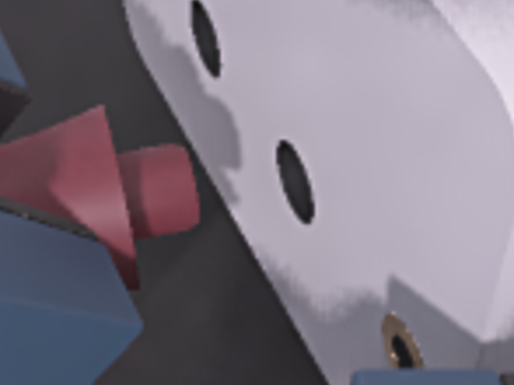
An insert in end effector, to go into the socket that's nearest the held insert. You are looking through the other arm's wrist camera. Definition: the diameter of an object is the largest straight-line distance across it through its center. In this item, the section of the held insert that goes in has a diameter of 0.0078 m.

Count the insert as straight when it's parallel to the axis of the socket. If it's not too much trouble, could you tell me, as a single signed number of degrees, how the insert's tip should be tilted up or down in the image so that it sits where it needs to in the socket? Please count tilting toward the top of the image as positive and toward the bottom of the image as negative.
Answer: +7°
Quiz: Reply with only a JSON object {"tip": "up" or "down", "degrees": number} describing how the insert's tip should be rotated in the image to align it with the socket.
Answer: {"tip": "up", "degrees": 7}
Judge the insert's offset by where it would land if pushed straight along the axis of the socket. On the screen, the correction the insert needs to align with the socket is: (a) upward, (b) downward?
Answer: (b) downward
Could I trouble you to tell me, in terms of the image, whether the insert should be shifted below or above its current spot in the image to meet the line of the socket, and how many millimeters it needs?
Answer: Below, 2.7 mm
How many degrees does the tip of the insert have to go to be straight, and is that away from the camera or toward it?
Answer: 8°, away from the camera
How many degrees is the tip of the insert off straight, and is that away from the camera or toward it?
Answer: 8°, toward the camera
